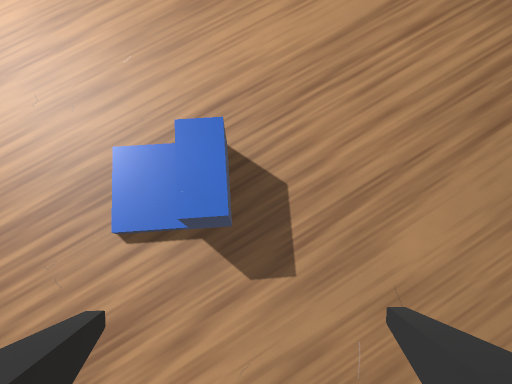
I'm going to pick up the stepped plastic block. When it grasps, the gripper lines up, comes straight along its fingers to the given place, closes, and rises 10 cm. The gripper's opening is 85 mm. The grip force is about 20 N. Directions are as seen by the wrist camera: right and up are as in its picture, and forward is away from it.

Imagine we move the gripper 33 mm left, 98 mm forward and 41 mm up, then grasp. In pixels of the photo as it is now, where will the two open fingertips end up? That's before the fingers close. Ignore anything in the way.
(119, 186) and (267, 186)

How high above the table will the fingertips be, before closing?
28 mm

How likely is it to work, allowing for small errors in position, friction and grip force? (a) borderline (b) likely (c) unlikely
b
